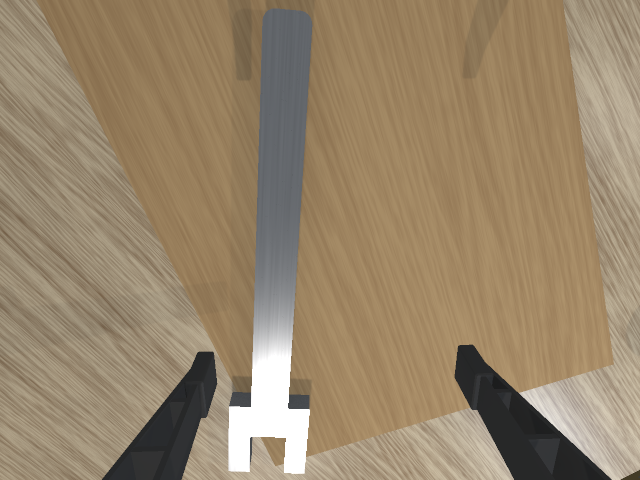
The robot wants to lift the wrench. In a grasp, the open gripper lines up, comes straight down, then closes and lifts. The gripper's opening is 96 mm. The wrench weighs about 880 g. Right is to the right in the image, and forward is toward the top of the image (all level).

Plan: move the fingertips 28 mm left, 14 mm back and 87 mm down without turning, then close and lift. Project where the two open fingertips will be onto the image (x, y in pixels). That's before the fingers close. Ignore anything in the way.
(201, 301) and (360, 297)

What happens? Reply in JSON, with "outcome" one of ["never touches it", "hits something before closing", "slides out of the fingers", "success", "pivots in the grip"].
{"outcome": "success"}

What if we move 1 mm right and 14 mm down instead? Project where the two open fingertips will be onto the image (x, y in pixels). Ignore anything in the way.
(225, 347) and (447, 342)
